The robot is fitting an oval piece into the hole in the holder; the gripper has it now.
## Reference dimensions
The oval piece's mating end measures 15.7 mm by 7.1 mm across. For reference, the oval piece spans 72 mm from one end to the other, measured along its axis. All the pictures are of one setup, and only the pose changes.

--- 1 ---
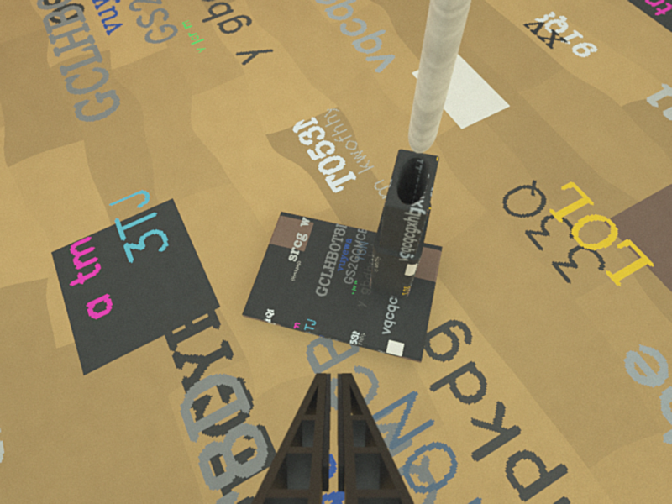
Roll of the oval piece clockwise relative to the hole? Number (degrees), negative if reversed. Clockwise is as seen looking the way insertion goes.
0
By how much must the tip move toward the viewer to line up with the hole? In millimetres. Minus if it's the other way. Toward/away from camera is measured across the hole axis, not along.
0.0
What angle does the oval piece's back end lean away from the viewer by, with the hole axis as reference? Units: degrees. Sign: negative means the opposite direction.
0
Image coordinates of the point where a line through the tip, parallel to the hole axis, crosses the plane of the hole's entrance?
(412, 179)

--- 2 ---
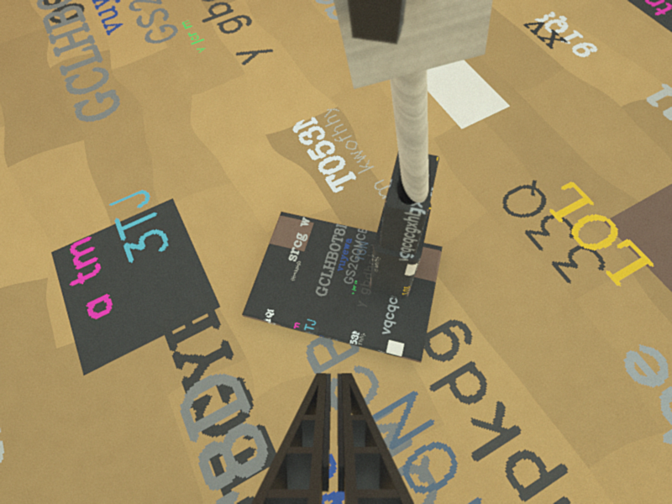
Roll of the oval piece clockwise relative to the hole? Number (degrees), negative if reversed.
-23
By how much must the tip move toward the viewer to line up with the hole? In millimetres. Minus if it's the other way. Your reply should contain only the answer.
-2.1
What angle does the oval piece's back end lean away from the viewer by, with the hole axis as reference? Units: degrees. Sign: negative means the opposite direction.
-6
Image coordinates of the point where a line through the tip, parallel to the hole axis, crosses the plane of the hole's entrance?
(413, 185)
